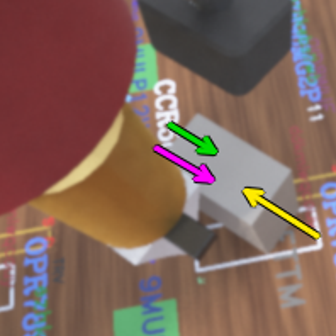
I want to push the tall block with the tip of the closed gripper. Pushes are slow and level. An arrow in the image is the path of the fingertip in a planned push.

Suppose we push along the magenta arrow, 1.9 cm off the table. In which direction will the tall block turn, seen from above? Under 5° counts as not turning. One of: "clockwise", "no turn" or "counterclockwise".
no turn
